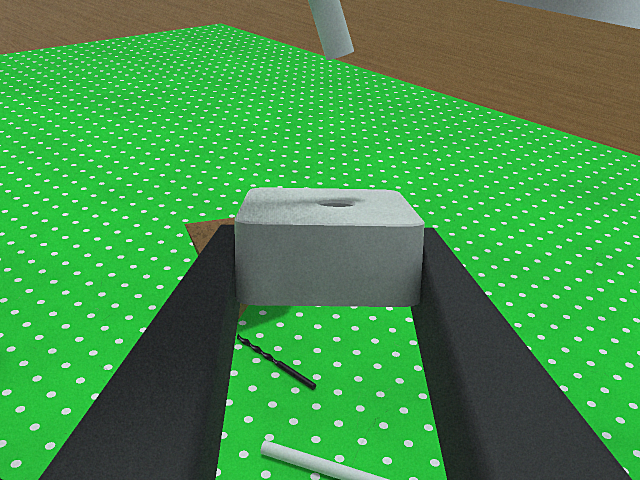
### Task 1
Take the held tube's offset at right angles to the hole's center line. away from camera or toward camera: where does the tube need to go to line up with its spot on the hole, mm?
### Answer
toward camera, 3.5 mm
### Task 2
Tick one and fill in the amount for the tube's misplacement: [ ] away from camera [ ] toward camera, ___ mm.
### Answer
Away from camera, 3.5 mm
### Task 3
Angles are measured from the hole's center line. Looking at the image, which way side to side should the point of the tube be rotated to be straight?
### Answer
Left
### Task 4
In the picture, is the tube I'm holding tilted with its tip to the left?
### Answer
No
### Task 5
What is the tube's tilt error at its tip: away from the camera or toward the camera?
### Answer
The tip is off by 8° away from the camera.
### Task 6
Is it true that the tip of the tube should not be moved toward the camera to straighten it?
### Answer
No
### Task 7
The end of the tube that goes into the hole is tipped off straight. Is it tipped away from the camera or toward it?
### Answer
away
